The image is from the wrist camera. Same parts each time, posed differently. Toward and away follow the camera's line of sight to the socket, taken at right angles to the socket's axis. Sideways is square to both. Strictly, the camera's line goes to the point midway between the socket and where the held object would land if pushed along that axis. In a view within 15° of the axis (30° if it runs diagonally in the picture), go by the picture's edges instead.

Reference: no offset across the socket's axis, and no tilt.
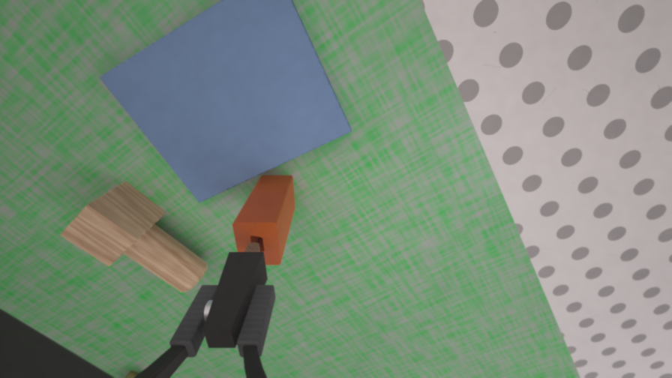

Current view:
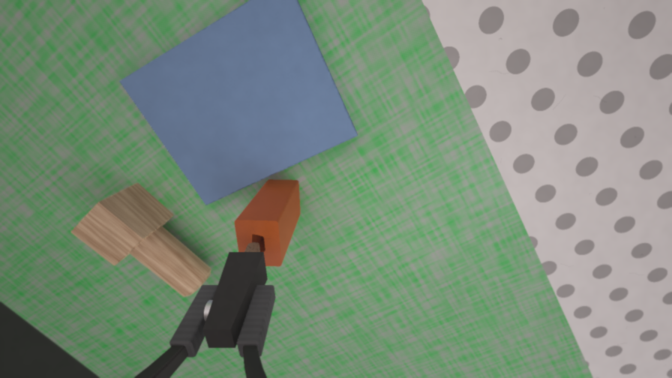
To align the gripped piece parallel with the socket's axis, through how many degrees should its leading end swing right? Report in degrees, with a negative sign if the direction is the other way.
5

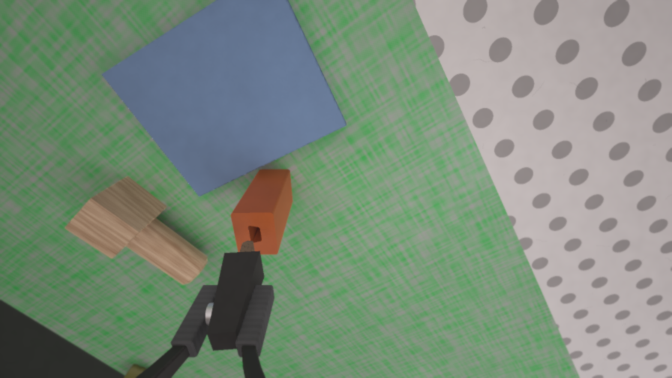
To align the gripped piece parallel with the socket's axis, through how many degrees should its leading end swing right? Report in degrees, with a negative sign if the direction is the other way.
5

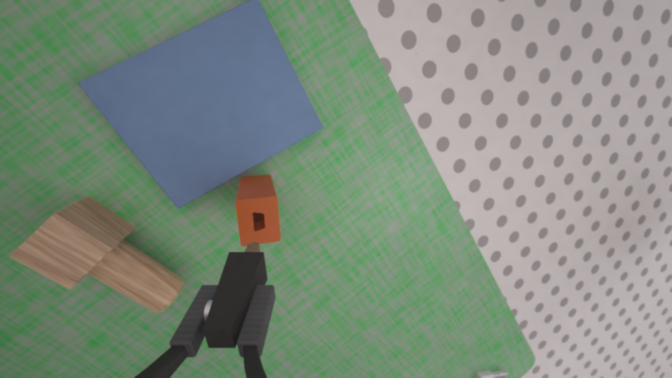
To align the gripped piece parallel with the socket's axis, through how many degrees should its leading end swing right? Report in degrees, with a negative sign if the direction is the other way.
-15

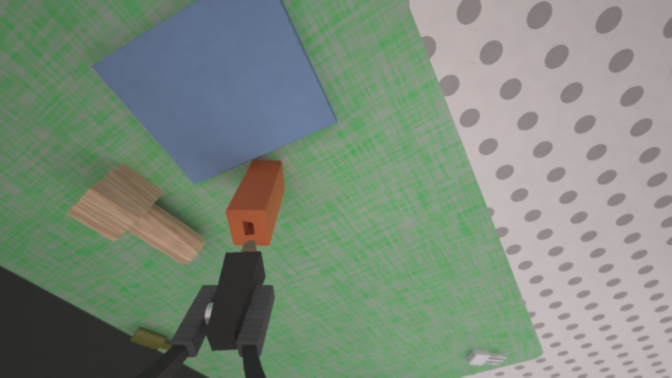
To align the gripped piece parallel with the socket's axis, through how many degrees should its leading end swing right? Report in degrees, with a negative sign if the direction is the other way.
1

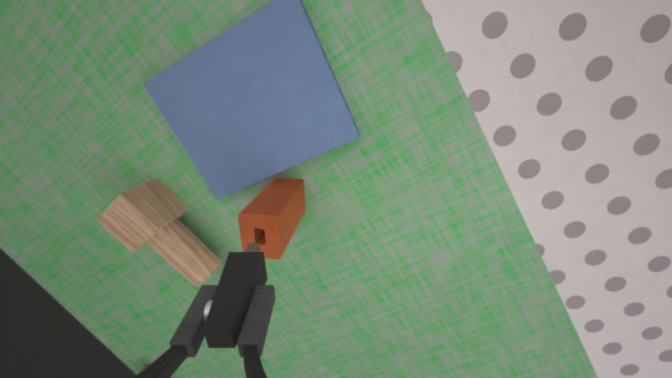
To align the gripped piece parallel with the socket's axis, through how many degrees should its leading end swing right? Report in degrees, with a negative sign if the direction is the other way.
9

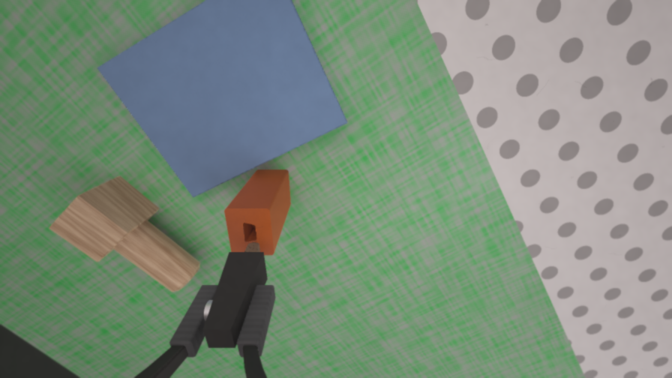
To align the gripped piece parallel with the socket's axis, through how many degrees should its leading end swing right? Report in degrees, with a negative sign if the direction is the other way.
2

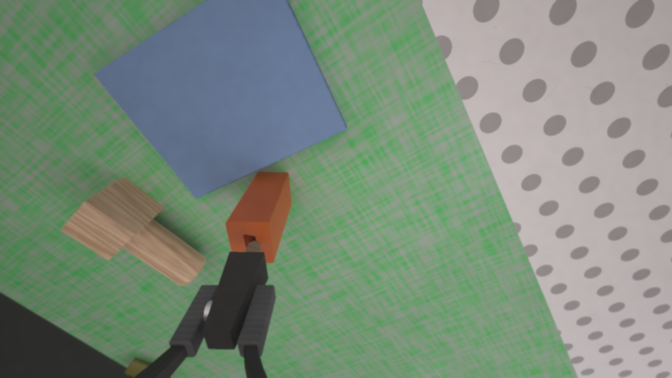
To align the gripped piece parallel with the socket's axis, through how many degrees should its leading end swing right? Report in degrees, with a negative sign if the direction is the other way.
0
